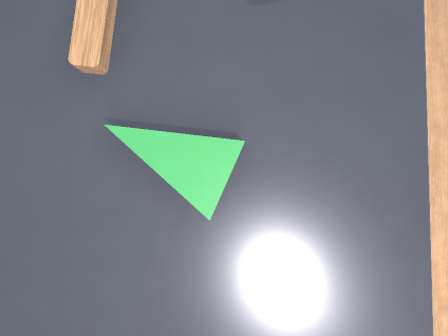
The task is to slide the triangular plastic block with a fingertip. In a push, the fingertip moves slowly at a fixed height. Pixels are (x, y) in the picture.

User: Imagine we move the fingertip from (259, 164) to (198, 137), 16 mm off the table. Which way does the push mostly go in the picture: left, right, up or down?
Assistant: left

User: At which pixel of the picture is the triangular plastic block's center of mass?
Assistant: (186, 161)

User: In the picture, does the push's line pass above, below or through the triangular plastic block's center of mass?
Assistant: Above it

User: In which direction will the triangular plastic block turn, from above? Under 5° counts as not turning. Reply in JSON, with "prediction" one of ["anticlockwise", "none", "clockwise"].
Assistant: {"prediction": "anticlockwise"}
